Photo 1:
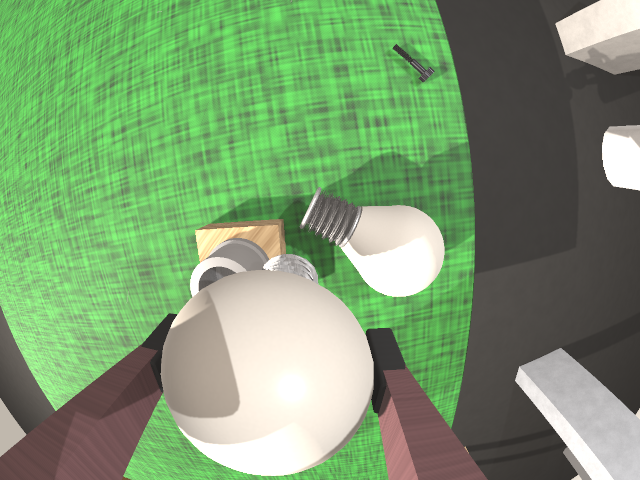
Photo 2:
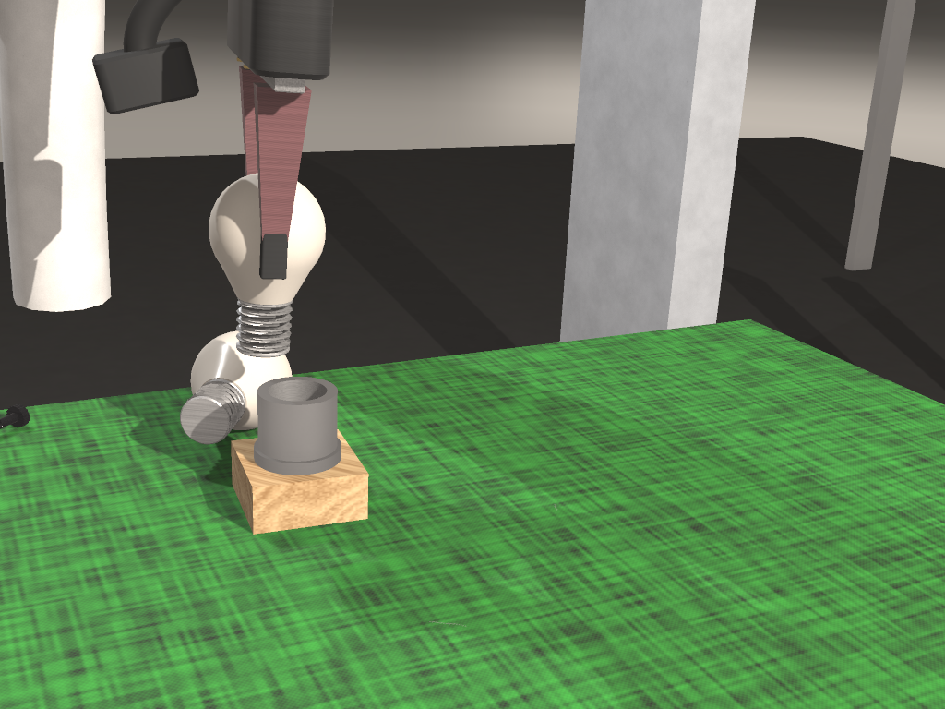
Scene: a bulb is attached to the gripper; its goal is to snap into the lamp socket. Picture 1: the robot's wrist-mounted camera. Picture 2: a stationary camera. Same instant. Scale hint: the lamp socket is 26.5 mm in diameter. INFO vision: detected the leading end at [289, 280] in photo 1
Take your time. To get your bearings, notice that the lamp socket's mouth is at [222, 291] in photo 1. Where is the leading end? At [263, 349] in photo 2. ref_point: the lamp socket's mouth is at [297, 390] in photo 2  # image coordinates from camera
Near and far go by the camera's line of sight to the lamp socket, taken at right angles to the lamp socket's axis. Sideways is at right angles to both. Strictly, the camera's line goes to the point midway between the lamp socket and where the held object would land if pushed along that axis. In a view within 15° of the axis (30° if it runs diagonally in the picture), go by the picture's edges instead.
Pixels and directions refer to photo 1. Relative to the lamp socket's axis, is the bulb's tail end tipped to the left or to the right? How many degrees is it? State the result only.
2° right
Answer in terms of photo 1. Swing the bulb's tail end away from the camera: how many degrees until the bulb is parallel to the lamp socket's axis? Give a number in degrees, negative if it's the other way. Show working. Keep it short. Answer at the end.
If it were straight, the bulb would be seen about 22° from end-on
It's seen about 25° from end-on
Its tail end leans 25 - 22 = 3° further from the camera, so its leading end points nearer to the camera
Answer: -3
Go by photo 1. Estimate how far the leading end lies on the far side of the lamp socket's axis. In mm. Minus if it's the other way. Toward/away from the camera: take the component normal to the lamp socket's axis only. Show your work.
Photo 1: leading end at [289, 280], lamp socket at [222, 291]
Photo 2: leading end at [263, 349], lamp socket at [297, 390]
Let g be the gap along the axis, d the offset away from photo 1's camera, and s the offset to the right in photo 1
s ≈ 24.2 mm
In photo 1 it looks -22.2 mm out along the axis: 0.52 g + 0.84 d - 0.14 s = -22.2
In photo 2 it looks 19.5 mm out along the axis: 0.93 g - 0.14 d + 0.33 s = 19.5
Solving: g = 8.2 mm, d = -27.5 mm
Answer: -27.5
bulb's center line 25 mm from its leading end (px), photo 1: [282, 309]
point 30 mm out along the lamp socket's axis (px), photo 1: [198, 320]
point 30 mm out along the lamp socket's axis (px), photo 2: [297, 327]
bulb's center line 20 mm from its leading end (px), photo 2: [264, 309]
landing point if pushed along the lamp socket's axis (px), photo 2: [263, 365]
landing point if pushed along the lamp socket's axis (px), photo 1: [291, 273]
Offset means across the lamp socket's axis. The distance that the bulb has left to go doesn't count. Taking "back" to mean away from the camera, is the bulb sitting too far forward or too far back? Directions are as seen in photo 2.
too far back
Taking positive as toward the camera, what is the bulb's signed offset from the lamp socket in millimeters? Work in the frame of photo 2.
-33.0 mm
